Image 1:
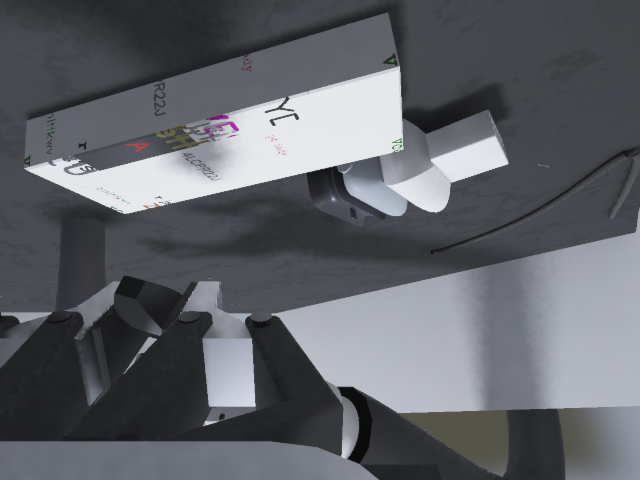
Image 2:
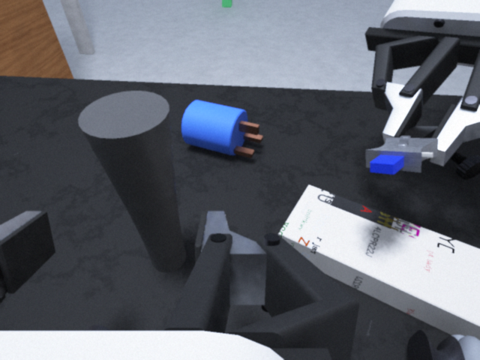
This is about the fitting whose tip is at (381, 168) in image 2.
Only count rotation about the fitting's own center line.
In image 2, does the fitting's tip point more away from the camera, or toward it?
toward
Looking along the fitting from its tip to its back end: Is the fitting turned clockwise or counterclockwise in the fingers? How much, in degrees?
counterclockwise, 16°
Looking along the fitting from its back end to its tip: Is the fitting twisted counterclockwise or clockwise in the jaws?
clockwise
